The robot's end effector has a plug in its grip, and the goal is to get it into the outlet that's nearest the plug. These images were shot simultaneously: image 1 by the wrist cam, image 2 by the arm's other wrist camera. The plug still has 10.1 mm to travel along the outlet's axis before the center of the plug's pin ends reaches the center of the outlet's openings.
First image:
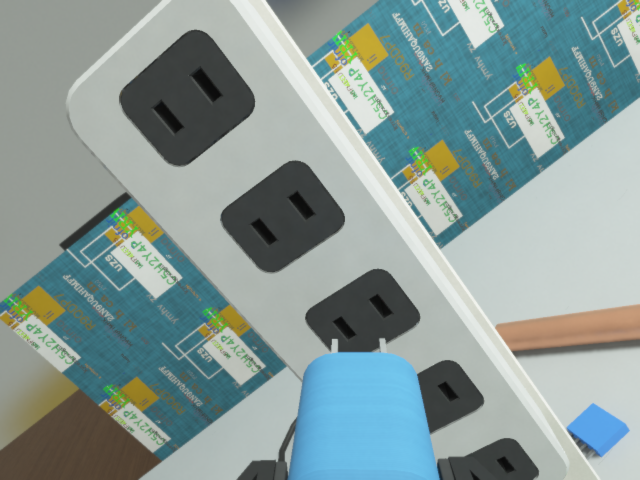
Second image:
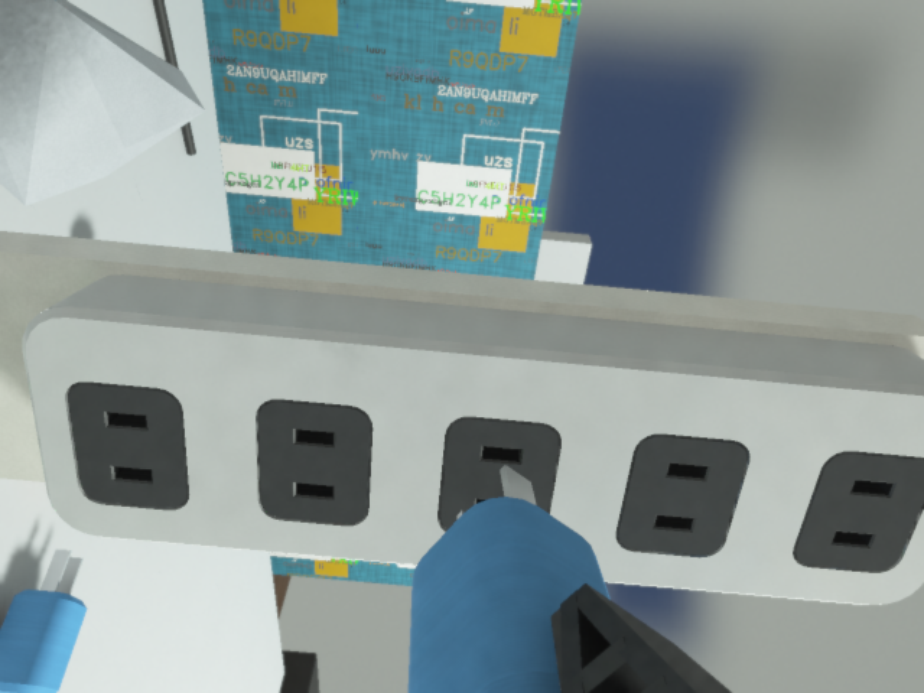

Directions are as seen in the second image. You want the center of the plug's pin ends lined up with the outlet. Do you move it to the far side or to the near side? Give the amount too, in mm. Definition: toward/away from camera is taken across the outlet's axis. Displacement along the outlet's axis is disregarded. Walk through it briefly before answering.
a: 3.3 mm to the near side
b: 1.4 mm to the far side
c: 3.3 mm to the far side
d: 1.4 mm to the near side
The second image: tip at [493, 497], outlet at [497, 481]
The first image: tip at [358, 348], outlet at [362, 318]
Let g be the gap along the axis, d the offset away from the second image's camera, and s the offset to the right in the second image
s ≈ -1.0 mm
In the second image it looks 2.9 mm out along the axis: 0.56 g + 0.83 d + 0.01 s = 2.9
In the first image it looks 7.8 mm out along the axis: 0.54 g - 0.51 d - 0.67 s = 7.8
Solving: g = 10.1 mm, d = -3.3 mm
=> c
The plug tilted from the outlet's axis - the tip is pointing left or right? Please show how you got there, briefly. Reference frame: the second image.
Tip at [493, 497]
30 mm back along its center line: [510, 617]
If it were straight, that would be at [498, 618]
The difference has a component of 11.9 px right
At about 6.8 px/mm, that's 11.9 / 6.8 = 1.8 mm
Its rear end leans asin(1.8 / 30) = 3° that way, so its tip points left
=> Left
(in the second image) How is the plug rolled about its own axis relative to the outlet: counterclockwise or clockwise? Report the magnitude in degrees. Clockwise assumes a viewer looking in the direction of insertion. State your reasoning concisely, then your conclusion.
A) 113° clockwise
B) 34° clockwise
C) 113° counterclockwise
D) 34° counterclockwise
Across its tip, its midline runs from [469, 522] to [517, 472]
Matched to the outlet, that would run from [489, 528] to [497, 465]
So it's rolled about 34° clockwise
=> B
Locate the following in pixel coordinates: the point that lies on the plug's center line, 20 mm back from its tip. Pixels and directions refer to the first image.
[360, 396]
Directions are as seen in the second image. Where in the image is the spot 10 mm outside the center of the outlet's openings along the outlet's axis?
[499, 511]
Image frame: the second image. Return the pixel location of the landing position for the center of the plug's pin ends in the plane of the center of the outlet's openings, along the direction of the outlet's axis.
[492, 468]
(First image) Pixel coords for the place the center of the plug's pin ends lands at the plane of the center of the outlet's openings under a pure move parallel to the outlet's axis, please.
[356, 327]
